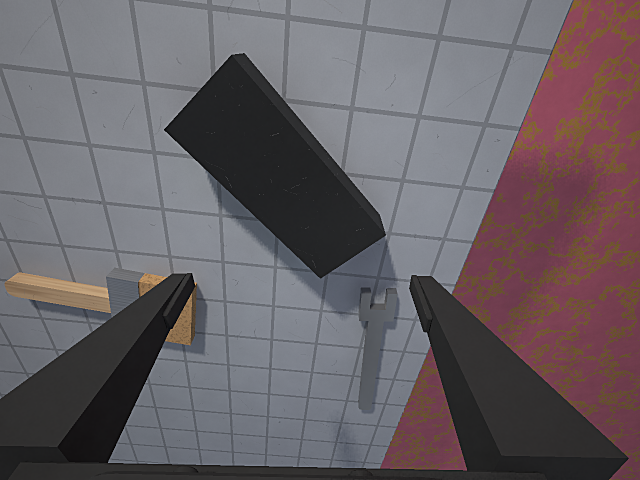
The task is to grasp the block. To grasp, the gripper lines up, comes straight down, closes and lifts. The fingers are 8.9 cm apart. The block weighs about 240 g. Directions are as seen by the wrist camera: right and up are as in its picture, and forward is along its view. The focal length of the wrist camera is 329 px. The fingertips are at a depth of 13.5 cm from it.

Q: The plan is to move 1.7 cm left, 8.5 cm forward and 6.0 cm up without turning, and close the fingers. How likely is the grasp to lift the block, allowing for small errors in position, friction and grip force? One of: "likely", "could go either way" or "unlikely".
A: could go either way
